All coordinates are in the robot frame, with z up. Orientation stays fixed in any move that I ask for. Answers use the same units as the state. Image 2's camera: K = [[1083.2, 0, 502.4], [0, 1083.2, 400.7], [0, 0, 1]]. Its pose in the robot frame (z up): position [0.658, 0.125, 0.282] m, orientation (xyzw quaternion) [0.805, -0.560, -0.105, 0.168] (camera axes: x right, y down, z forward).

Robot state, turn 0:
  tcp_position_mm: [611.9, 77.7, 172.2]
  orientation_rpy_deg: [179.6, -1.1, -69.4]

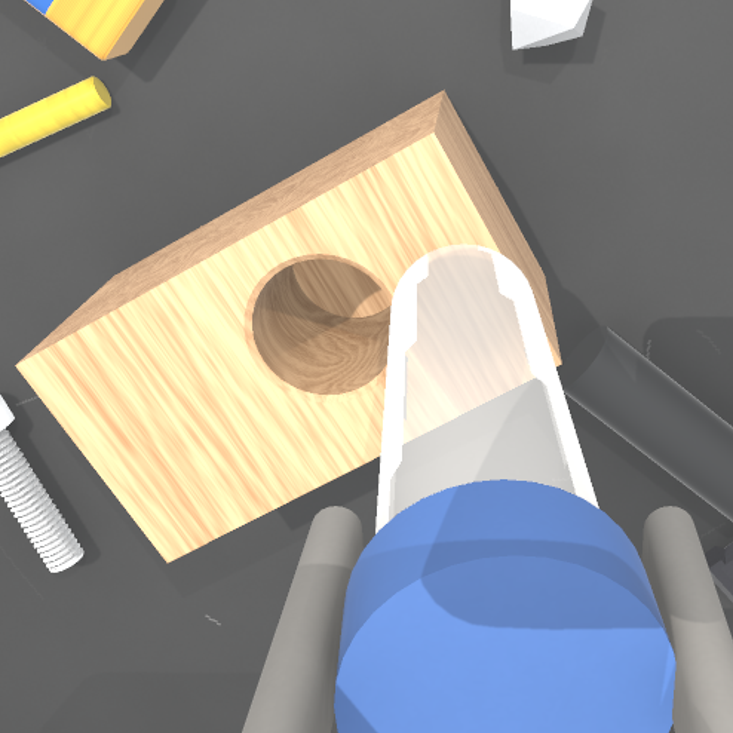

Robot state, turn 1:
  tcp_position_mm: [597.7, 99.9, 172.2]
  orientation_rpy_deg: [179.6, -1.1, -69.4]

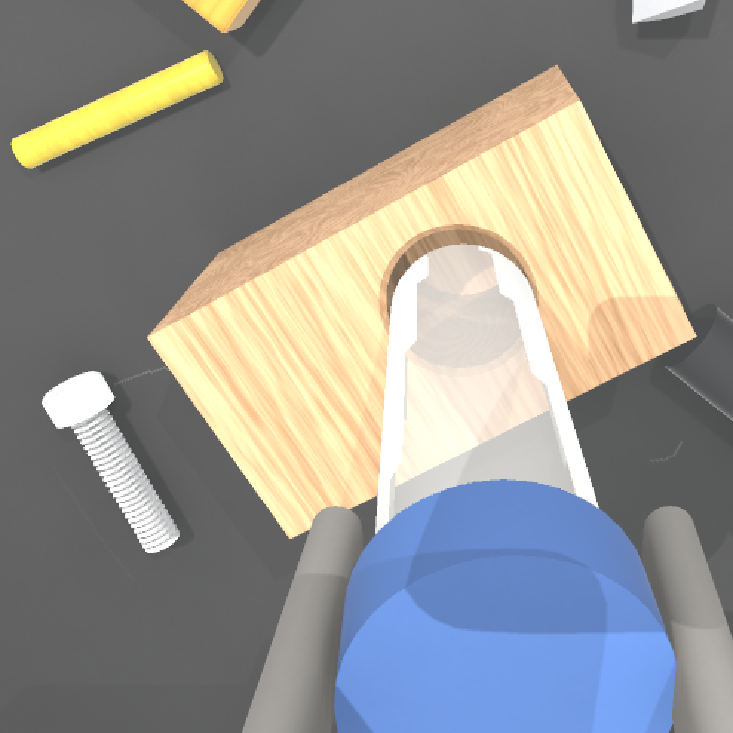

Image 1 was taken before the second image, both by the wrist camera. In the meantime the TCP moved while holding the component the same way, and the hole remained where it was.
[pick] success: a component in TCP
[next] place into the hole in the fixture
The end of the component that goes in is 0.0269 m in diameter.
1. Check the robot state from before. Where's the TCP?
[597.7, 99.9, 172.2]
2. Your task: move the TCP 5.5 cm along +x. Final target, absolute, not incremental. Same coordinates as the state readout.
[652.7, 99.9, 172.2]
